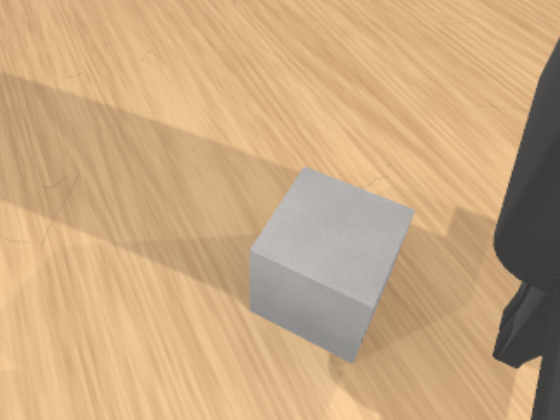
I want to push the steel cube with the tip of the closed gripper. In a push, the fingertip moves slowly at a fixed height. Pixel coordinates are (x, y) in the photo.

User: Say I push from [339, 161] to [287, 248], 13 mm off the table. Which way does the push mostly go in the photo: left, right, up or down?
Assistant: down

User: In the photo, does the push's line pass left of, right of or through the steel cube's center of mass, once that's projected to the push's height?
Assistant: Left of it

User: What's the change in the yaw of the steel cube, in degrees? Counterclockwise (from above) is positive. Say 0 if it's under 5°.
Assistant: 44
